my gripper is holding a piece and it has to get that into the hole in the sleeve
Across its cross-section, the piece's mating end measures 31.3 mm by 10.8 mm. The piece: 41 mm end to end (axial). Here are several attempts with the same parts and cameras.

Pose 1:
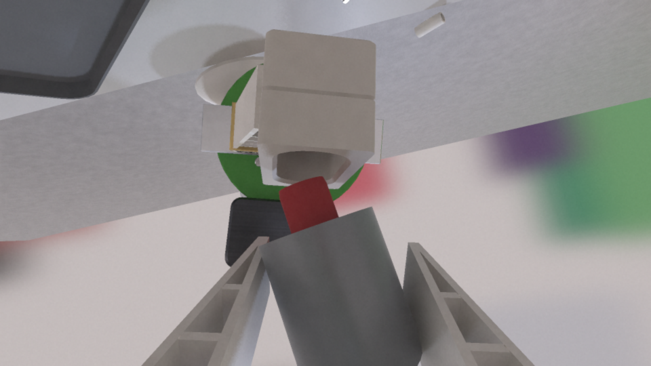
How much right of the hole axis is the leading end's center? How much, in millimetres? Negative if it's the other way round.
-0.9

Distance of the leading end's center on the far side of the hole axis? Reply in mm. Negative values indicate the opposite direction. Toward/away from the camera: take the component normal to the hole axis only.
1.1

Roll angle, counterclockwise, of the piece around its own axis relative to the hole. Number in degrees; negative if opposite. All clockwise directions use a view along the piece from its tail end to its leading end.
7.7

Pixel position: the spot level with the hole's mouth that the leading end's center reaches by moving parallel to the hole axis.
(304, 172)

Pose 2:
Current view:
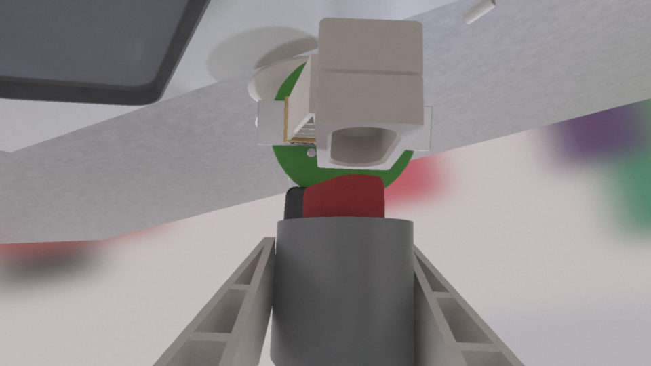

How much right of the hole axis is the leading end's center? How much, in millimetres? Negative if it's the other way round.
-4.8

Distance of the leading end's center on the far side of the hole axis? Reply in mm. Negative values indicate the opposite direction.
-3.1

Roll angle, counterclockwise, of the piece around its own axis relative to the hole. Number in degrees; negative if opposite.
-23.4

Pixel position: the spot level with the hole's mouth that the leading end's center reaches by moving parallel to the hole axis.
(341, 147)

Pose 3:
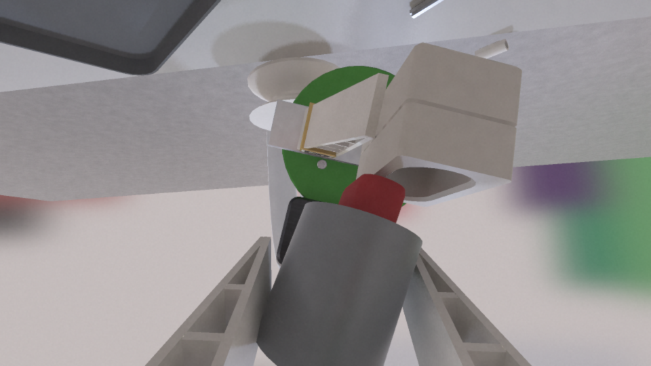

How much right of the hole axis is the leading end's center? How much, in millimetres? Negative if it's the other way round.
-10.4

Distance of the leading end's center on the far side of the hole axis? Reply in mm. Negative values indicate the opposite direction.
2.1

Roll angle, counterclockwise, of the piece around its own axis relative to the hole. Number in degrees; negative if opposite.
-0.9

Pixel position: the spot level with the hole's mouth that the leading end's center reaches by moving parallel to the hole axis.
(373, 182)

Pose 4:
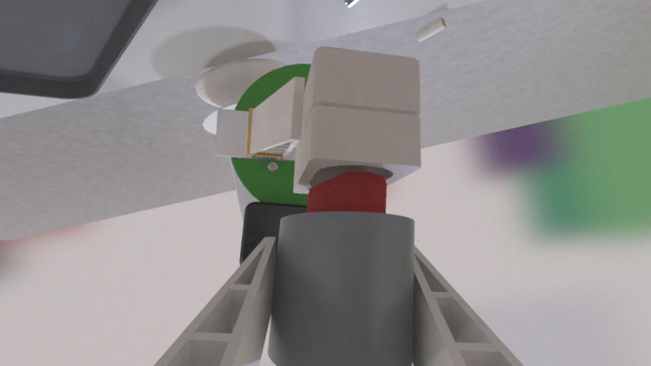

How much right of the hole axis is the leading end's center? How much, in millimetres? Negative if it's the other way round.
-0.3

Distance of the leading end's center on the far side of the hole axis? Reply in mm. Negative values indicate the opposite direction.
0.2

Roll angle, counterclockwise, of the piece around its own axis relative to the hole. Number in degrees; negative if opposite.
-12.8

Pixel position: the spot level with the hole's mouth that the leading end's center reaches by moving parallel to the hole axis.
(343, 182)

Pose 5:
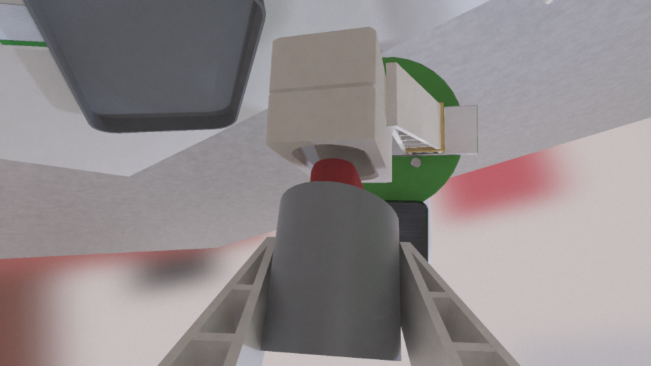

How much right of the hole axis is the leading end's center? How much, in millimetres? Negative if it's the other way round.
1.0

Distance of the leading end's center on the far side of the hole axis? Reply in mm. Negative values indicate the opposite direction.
5.8

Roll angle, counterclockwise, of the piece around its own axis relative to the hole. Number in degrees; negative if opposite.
1.4

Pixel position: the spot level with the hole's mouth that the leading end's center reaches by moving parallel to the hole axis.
(343, 171)

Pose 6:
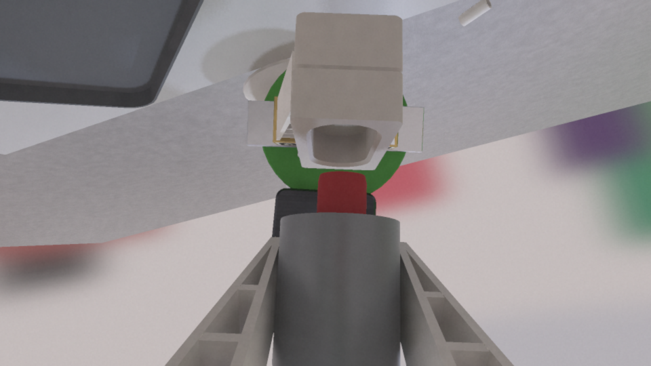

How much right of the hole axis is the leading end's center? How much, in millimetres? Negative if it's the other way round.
0.0

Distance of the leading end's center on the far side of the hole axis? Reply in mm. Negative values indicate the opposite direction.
0.0

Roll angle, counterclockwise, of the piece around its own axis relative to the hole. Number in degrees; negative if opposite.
0.0

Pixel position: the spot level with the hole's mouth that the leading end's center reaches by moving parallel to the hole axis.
(341, 149)

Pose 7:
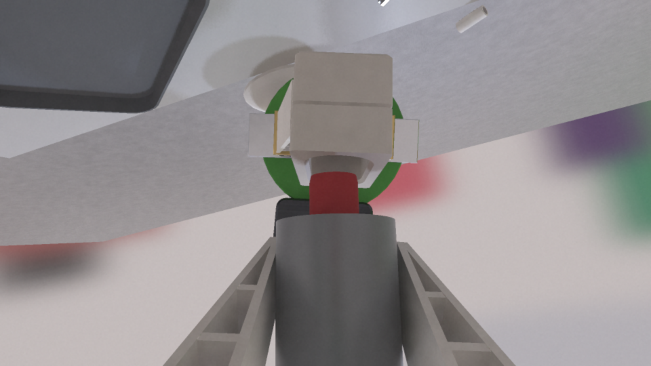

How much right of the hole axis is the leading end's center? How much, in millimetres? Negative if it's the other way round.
-0.6

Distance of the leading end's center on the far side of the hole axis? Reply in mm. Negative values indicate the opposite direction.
-8.1

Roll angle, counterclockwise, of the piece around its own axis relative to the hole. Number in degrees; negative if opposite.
3.7

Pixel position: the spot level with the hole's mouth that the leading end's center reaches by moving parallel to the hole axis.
(335, 166)

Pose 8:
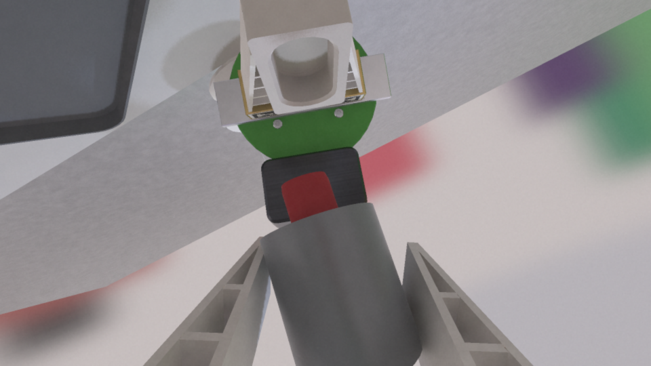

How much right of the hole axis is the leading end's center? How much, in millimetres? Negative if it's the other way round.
-5.2

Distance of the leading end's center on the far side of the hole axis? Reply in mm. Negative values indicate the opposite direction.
-0.4

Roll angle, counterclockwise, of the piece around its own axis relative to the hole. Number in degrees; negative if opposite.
-0.6

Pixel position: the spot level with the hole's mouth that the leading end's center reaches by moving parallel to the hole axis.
(286, 80)
